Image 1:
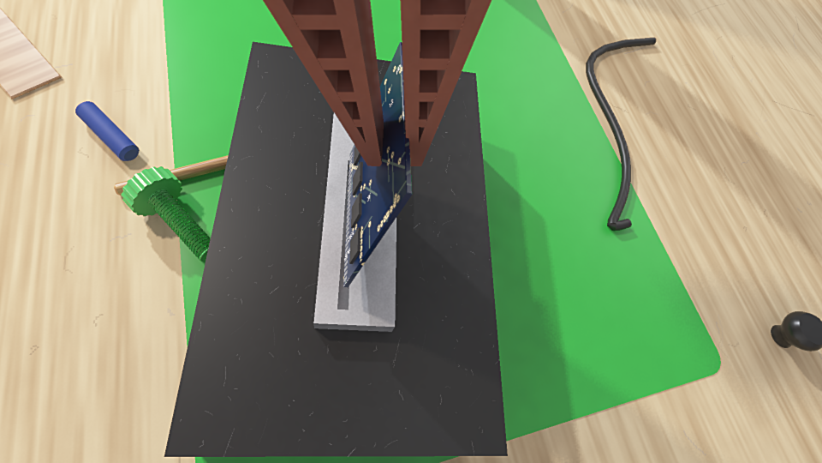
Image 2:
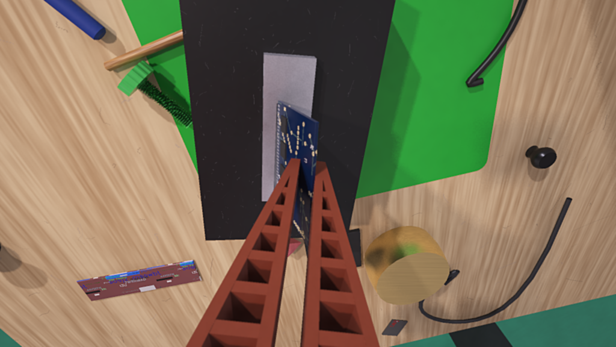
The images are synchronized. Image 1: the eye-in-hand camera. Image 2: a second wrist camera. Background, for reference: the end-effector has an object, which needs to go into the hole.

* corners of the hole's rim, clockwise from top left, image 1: (348, 160), (357, 161), (348, 309), (337, 309)
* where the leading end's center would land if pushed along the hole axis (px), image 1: (348, 220)
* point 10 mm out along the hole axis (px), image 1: (349, 217)
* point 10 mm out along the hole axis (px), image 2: (278, 160)
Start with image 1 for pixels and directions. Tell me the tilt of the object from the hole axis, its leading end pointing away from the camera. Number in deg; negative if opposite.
-9
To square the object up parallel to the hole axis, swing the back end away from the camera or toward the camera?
toward
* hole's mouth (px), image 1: (348, 229)
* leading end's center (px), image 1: (348, 214)
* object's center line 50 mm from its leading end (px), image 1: (398, 120)
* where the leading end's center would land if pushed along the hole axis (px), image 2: (277, 147)
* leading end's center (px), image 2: (278, 151)
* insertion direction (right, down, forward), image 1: [-0.18, 0.42, 0.89]
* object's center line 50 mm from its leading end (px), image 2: (308, 185)
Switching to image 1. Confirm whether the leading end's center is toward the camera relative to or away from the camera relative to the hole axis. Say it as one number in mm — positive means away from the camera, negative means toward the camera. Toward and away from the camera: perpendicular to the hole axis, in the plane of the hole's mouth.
3.6
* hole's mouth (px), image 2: (278, 152)
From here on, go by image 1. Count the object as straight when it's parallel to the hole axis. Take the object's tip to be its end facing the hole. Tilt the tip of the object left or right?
Right
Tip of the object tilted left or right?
Left
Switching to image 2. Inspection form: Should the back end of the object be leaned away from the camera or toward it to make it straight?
The back end should be leaned 6° away from the camera.
